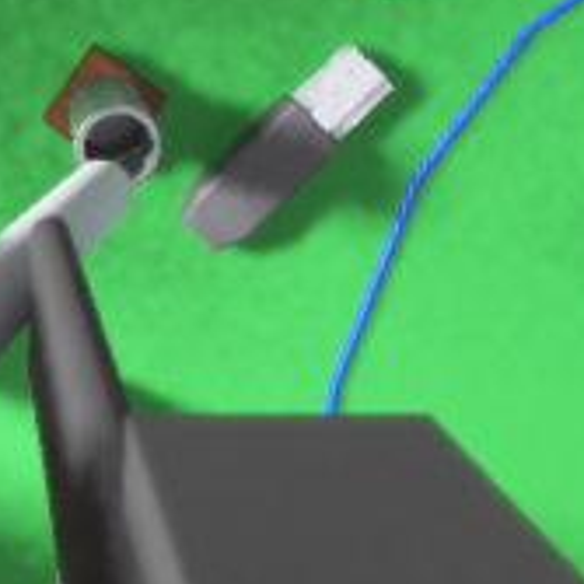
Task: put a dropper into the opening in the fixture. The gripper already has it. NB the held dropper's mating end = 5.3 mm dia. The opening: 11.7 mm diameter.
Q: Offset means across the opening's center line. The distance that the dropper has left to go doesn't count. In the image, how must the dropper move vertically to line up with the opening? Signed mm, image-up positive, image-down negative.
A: -4.5 mm

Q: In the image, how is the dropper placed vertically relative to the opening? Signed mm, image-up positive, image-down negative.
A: +4.5 mm

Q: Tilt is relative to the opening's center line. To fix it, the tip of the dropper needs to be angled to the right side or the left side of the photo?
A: It needs to be angled to the left side.

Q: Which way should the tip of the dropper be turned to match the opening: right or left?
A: Left

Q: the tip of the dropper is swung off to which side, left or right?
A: right

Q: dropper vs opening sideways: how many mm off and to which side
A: 3.6 mm, right

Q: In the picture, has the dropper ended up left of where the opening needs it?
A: No

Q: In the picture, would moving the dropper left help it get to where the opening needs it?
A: Yes
